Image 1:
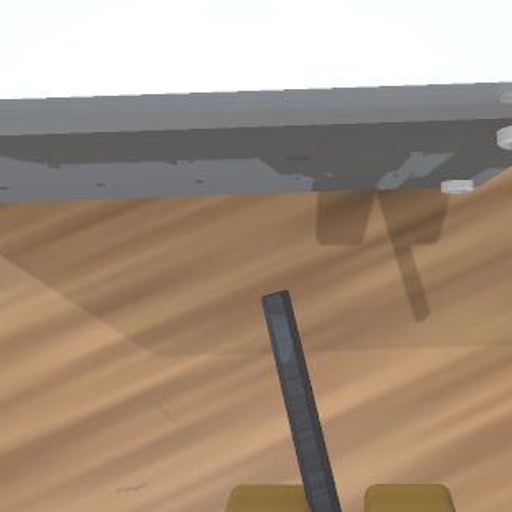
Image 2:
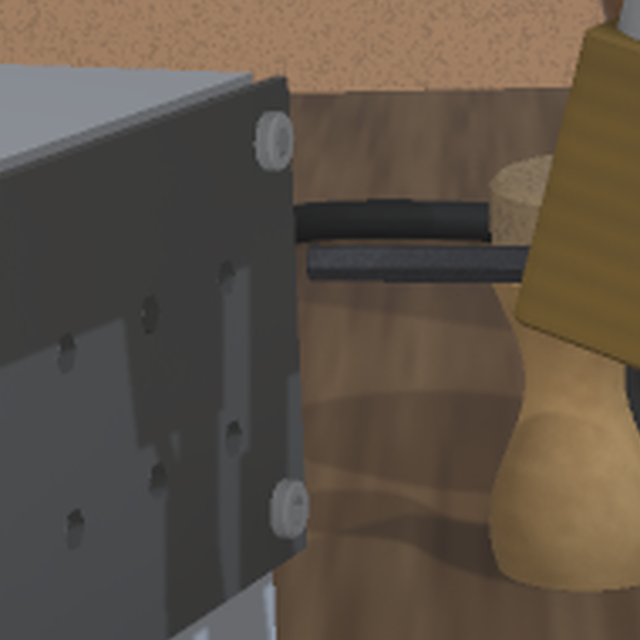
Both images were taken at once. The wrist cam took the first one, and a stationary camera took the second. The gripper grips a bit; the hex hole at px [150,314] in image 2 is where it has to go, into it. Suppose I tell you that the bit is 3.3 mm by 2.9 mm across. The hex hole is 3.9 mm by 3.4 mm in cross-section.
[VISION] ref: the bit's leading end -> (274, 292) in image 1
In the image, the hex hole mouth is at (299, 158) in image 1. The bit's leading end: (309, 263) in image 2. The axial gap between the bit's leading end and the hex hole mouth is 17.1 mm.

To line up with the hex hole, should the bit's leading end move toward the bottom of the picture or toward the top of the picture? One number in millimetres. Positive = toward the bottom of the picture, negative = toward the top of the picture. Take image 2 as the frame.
5.6
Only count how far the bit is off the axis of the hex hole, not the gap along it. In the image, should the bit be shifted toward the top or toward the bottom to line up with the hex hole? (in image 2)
Toward the bottom
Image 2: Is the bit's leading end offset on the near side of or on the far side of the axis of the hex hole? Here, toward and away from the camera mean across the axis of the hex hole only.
near side
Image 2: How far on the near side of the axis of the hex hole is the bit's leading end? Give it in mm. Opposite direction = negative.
4.2
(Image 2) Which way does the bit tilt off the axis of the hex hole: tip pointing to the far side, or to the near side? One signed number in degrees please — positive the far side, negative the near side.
-13.0
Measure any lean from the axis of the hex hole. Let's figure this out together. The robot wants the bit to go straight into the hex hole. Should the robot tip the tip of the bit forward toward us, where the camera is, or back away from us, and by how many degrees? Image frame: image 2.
Back away from us, 13.0 degrees.
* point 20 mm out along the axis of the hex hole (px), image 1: (301, 315)
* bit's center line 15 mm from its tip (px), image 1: (307, 432)
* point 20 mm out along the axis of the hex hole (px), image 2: (355, 331)
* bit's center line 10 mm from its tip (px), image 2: (424, 264)
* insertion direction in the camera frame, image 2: [-0.84, 0.00, 0.54]
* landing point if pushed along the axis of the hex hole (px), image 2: (133, 250)
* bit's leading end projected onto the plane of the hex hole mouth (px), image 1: (273, 148)
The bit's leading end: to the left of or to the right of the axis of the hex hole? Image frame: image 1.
left
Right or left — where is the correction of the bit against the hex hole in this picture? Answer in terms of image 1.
Right
